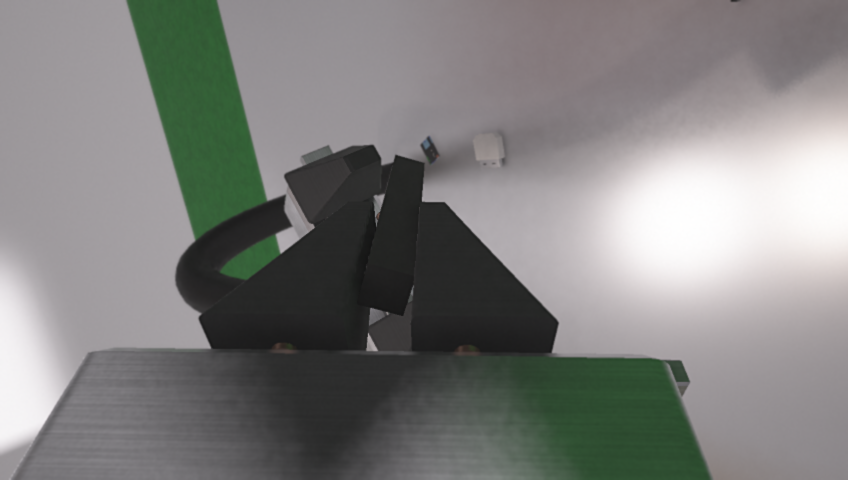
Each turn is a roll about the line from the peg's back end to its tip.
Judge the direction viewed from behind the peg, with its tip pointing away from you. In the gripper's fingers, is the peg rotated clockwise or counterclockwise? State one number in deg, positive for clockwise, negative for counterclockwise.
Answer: 16
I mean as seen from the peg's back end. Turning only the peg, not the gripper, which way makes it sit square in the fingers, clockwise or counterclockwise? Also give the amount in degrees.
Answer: counterclockwise, 16 degrees
